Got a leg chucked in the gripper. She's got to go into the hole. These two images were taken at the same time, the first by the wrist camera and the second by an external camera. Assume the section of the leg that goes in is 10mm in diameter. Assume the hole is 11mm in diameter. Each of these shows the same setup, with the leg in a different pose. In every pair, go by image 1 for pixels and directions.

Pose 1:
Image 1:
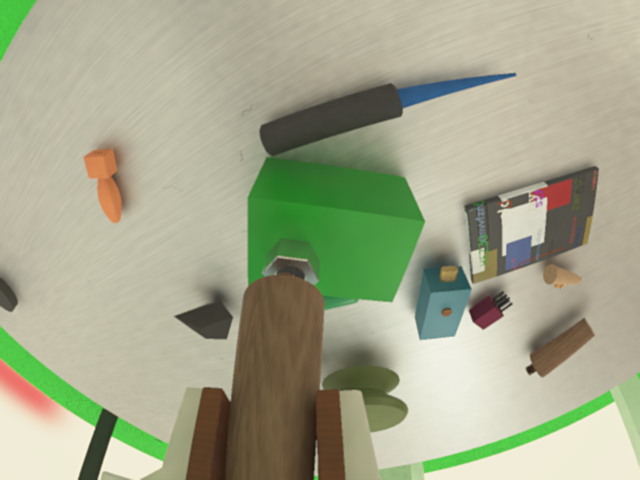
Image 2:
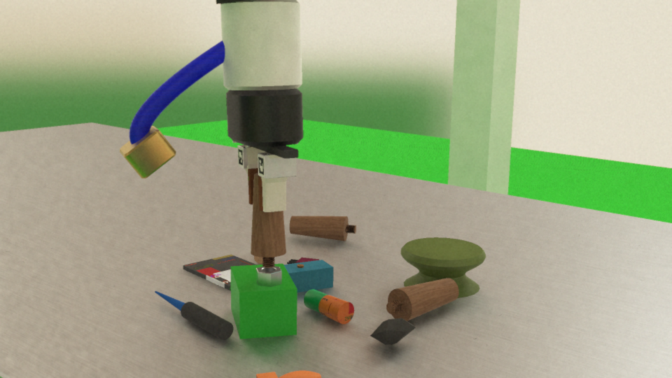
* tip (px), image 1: (285, 282)
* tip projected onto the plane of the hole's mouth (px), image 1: (286, 276)
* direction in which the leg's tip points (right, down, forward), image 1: [-0.01, -0.59, 0.81]

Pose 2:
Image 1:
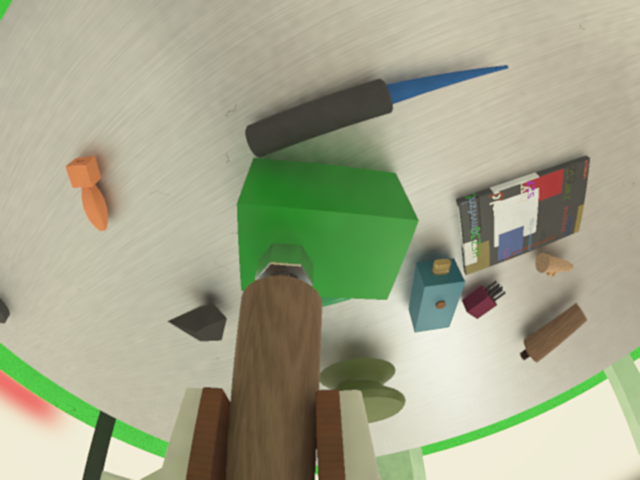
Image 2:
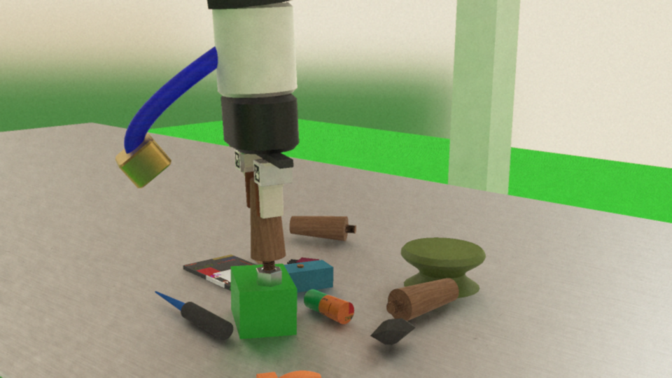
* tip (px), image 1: (283, 283)
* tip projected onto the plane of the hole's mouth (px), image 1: (283, 282)
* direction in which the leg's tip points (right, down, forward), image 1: [-0.03, -0.57, 0.82]

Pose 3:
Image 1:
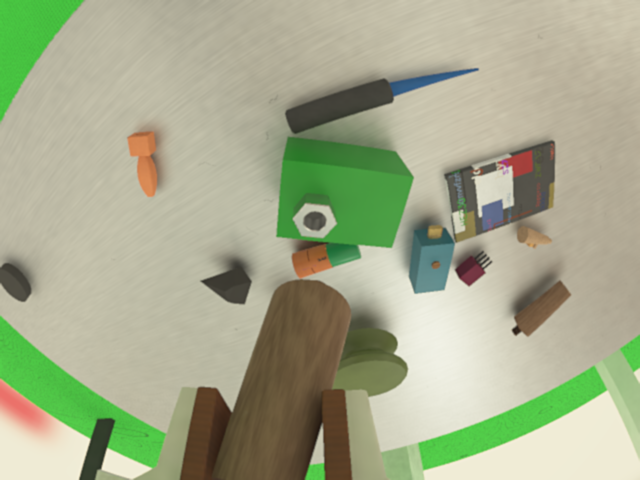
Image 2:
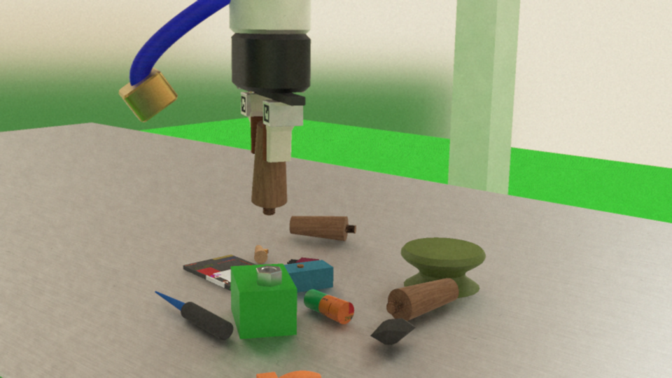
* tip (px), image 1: (316, 289)
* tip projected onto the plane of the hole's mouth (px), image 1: (314, 221)
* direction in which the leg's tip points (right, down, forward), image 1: [0.19, -0.53, 0.83]

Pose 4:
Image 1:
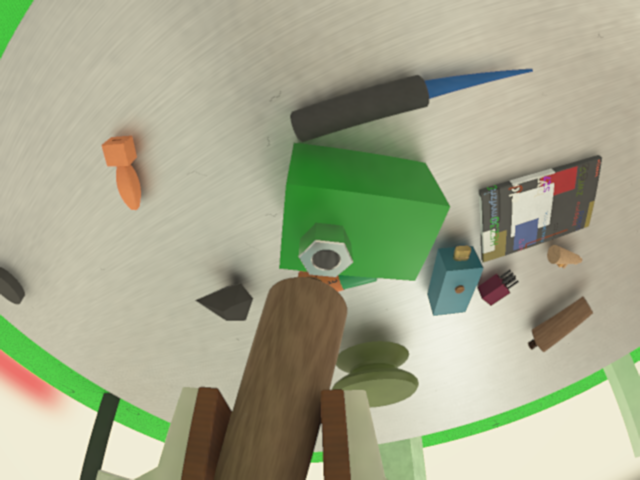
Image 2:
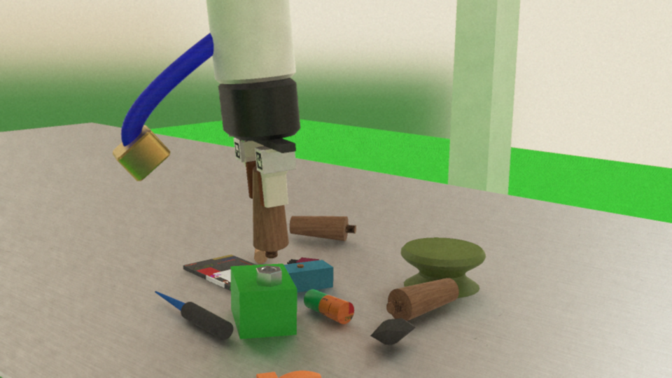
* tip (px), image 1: (312, 285)
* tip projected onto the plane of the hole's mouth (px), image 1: (313, 261)
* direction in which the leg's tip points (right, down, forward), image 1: [0.16, -0.56, 0.81]

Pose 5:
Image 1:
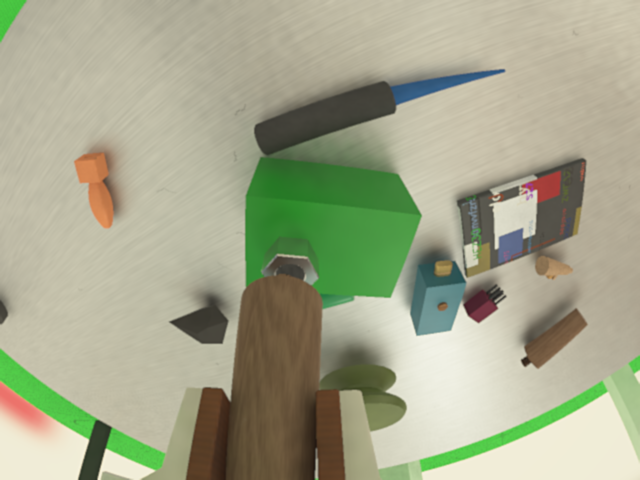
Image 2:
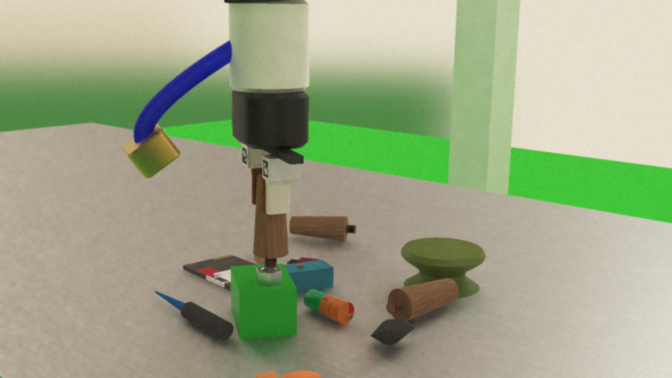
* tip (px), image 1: (283, 283)
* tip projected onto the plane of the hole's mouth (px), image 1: (284, 277)
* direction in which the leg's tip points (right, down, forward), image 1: [-0.02, -0.58, 0.82]

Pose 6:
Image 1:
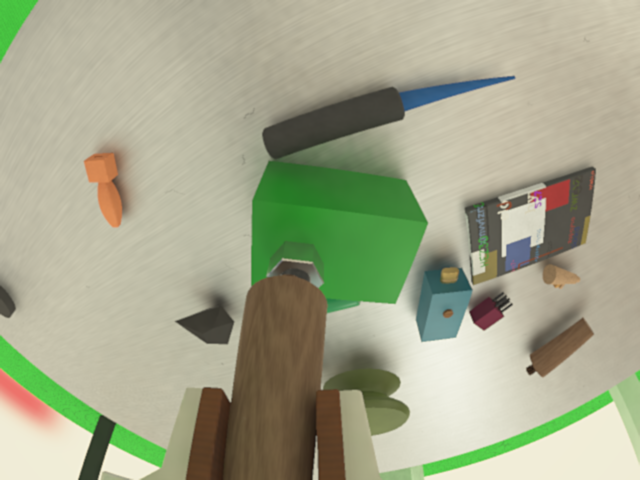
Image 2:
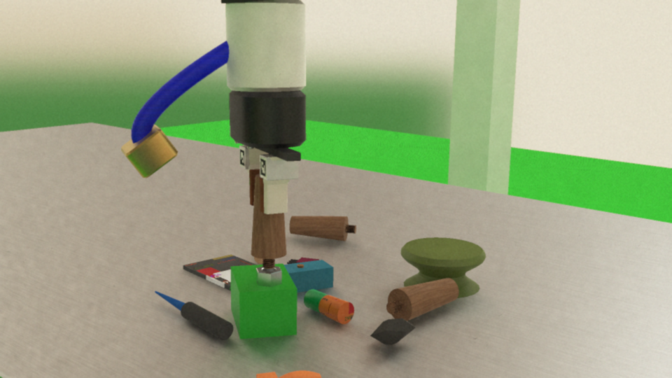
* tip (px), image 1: (288, 283)
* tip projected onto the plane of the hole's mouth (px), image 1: (289, 278)
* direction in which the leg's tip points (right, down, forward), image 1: [0.01, -0.57, 0.82]
